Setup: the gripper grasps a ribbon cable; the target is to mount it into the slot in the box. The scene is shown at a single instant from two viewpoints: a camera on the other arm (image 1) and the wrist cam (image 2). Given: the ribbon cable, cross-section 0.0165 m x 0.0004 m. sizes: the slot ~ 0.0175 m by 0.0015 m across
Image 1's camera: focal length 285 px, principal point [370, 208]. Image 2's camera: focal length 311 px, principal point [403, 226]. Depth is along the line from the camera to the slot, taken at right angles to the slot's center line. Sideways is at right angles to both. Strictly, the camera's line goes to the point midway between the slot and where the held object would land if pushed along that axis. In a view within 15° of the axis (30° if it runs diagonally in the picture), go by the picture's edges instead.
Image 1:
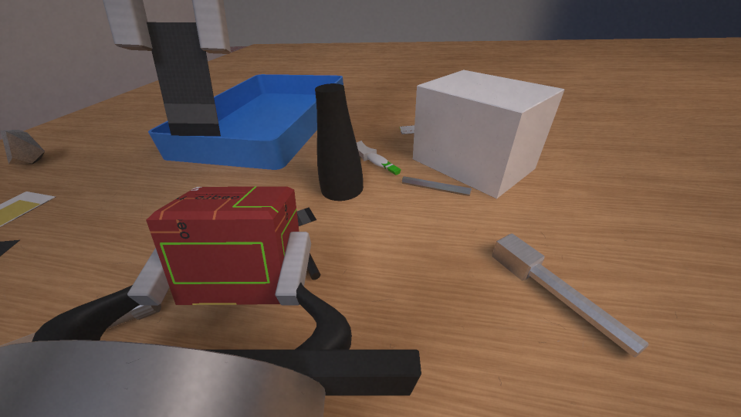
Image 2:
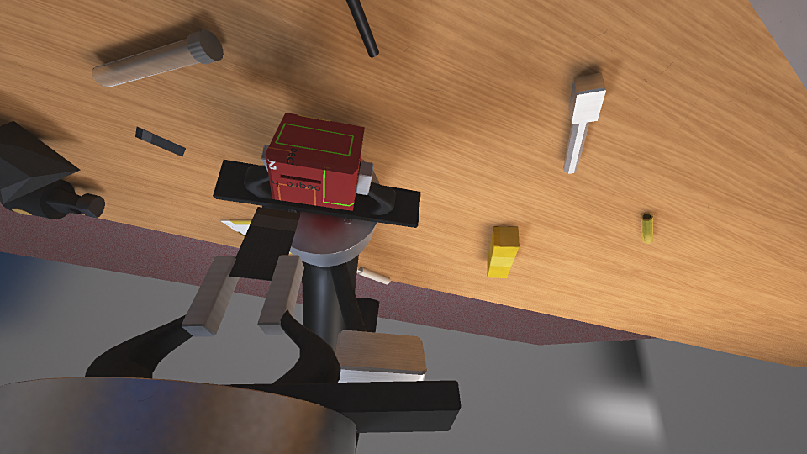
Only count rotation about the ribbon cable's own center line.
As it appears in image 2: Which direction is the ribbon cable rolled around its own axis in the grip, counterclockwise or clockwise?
Clockwise

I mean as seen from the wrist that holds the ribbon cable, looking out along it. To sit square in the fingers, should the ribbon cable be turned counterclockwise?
Yes
